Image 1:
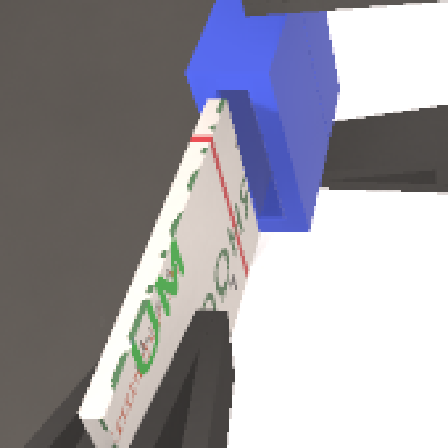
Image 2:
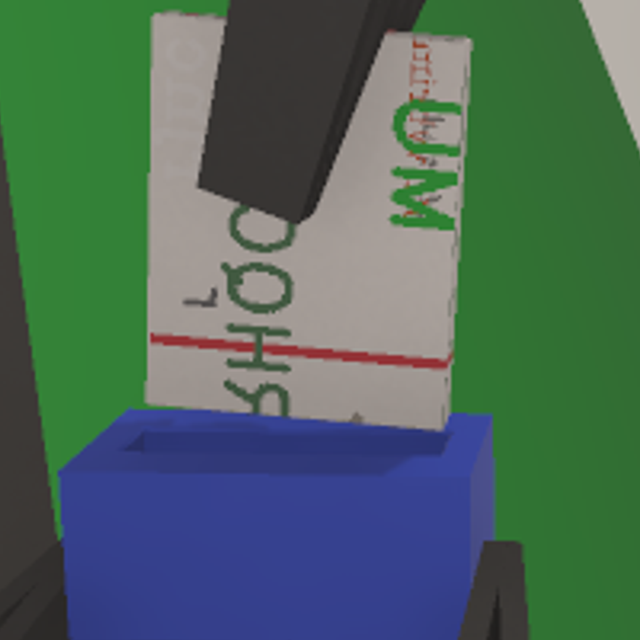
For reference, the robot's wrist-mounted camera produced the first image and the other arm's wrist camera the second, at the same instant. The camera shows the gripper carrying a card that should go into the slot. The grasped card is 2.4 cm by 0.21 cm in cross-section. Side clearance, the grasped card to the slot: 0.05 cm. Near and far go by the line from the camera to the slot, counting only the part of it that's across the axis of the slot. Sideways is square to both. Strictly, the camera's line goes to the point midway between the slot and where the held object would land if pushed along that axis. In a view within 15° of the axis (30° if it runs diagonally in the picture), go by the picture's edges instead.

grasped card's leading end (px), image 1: [235, 169]
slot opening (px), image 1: [253, 160]
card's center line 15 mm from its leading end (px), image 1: [195, 292]
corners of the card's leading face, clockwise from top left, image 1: [208, 97], [227, 97], [260, 233], [243, 233]
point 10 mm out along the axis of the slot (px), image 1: [229, 239]
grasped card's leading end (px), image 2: [299, 412]
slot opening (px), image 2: [288, 440]
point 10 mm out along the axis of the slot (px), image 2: [284, 321]
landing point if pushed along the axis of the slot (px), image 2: [300, 430]
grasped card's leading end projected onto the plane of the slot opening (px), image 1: [239, 158]
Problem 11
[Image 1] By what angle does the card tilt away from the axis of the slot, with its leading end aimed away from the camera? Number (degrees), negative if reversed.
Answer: 4
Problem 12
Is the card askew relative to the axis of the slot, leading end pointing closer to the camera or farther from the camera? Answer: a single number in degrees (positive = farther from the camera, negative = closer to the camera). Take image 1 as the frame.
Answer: 4
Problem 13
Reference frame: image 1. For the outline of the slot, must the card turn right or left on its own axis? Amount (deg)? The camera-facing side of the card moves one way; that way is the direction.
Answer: 0°
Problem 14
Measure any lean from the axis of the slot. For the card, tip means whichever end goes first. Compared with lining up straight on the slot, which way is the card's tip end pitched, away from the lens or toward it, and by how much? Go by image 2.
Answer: Away from the lens, 2°
